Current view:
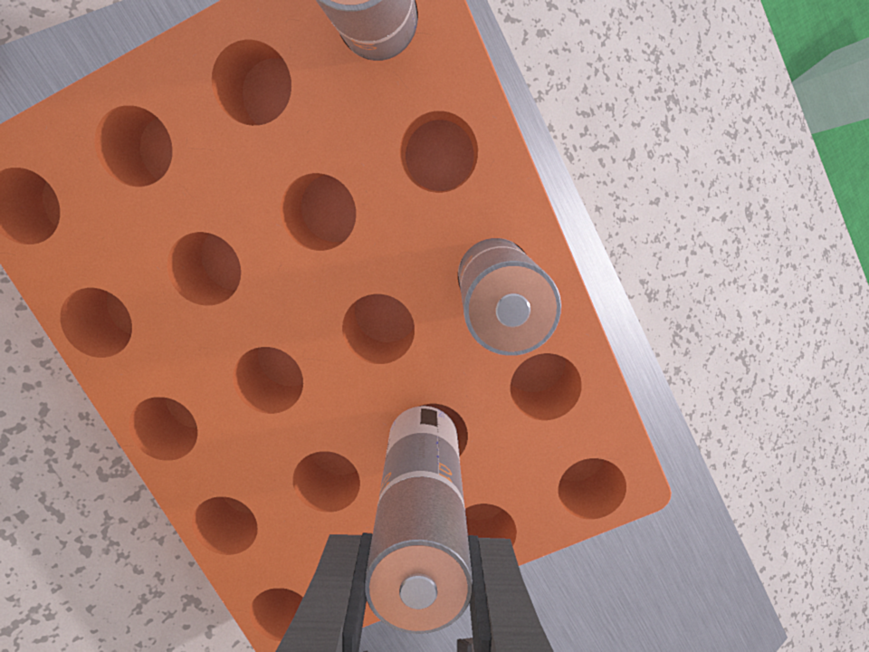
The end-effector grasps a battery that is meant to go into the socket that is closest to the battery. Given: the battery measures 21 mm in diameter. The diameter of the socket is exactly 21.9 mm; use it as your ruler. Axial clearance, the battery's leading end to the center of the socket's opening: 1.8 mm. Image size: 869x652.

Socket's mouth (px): [433, 436]
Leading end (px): [423, 437]
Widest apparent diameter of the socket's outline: 69 px
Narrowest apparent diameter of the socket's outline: 64 px
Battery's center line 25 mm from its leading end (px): [421, 476]
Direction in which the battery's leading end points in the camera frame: [-0.01, -0.23, 0.97]
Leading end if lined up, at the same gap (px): [433, 438]
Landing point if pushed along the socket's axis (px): [423, 435]

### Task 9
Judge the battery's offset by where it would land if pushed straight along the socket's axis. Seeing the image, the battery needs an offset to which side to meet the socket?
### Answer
The right

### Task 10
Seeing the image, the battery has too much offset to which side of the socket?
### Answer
The left

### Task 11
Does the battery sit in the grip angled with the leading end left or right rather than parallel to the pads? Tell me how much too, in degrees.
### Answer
0°

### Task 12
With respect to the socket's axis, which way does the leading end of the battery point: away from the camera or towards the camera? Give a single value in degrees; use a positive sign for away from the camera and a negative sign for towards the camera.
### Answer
1

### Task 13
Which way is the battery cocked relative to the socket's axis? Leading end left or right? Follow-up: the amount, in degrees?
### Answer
1° left

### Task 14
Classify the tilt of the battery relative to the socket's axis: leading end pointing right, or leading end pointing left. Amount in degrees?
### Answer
1° left
